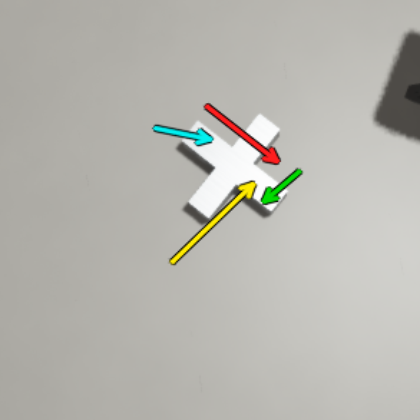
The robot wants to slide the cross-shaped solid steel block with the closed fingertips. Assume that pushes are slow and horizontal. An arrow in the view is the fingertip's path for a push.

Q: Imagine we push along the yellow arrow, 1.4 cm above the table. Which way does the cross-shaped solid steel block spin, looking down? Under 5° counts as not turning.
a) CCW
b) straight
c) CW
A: a
